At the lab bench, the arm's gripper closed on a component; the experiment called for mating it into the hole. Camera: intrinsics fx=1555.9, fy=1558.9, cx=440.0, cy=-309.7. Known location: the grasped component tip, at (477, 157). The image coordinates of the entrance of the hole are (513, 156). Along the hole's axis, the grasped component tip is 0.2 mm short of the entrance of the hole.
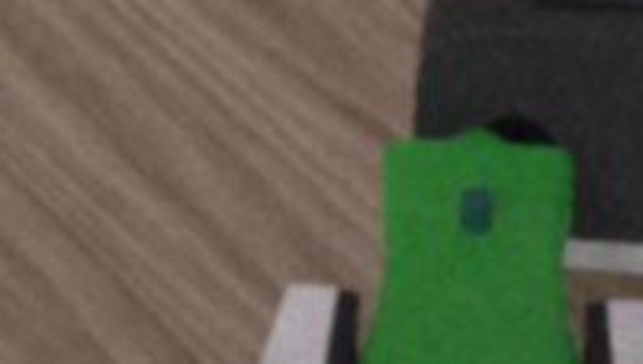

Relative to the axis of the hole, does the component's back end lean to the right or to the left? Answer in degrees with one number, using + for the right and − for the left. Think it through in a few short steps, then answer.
Leading end at (477, 157)
30 mm back along its center line: (471, 327)
If it were straight, that would be at (471, 327)
The difference has a component of 0.0 px to the left
At about 10.49 px/mm, that's 0.0 / 10.49 = 0.0 mm
Its back end leans asin(0.0 / 30) = 0° that way
Answer: 0
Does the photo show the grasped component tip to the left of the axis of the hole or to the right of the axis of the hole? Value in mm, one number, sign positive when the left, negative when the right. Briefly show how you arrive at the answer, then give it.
Leading end at (477, 157), hole at (513, 156)
Gap along the axis ≈ 0.2 mm
Pushed straight in, it lands at (477, 156)
Its miss has a component of 36.6 px to the left
Scale that way ≈ 8.78 px/mm
Offset = 36.6 / 8.78 = 4.2 mm
Answer: 4.2
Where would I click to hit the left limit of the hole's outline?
(468, 154)
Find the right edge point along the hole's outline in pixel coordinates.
(558, 157)
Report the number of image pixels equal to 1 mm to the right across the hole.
8.8
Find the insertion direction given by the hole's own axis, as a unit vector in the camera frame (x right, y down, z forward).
[0.04, -0.25, 0.97]
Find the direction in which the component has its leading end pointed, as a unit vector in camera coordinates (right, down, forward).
[0.04, -0.25, 0.97]
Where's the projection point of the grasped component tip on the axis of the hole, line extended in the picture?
(513, 156)
